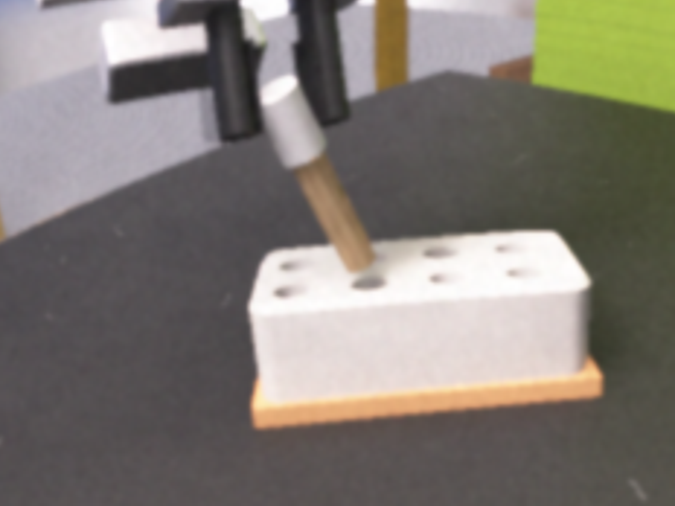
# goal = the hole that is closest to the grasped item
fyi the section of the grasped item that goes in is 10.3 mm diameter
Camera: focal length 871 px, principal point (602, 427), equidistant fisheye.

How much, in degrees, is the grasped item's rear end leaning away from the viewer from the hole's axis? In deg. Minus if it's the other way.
-13

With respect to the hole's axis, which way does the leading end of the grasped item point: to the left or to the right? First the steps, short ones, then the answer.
Leading end at (361, 262)
50 mm back along its center line: (289, 124)
If it were straight, that would be at (352, 98)
The difference has a component of 62.0 px to the left
At about 3.55 px/mm, that's 62.0 / 3.55 = 17.5 mm
Its rear end leans asin(17.5 / 50) = 20° that way, so its leading end points to the right
So: Right
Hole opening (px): (369, 284)
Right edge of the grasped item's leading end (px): (376, 255)
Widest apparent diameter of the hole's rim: 40 px
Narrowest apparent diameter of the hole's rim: 14 px
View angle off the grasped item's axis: 61°
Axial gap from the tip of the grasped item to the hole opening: 6.0 mm
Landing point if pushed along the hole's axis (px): (362, 280)
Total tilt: 24°
